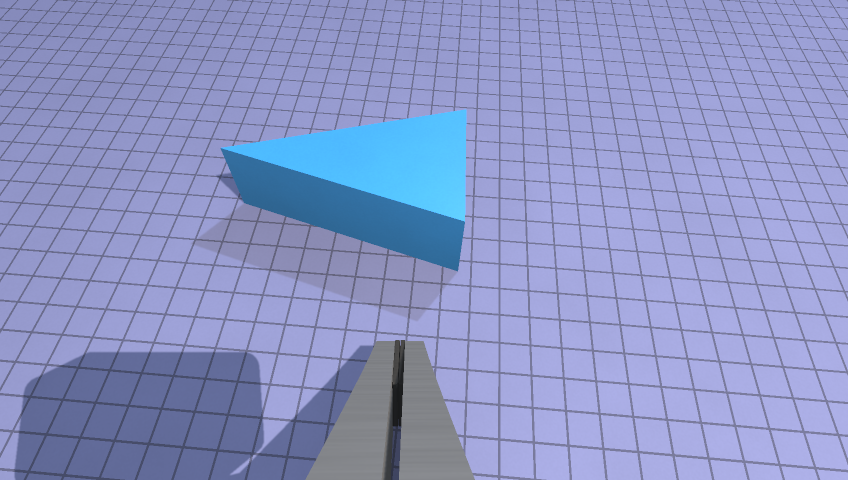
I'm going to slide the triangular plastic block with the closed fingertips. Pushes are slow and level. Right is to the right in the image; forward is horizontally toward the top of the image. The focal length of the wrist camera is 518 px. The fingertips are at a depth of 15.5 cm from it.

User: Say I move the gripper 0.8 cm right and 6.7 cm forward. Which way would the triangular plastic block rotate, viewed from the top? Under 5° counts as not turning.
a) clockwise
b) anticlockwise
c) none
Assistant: b

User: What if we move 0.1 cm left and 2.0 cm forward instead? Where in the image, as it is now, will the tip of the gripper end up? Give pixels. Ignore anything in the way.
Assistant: (397, 301)

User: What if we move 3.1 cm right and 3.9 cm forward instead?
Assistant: (494, 251)

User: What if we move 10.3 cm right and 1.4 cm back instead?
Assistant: (760, 409)

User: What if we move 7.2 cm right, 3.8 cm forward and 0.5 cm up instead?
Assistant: (616, 246)
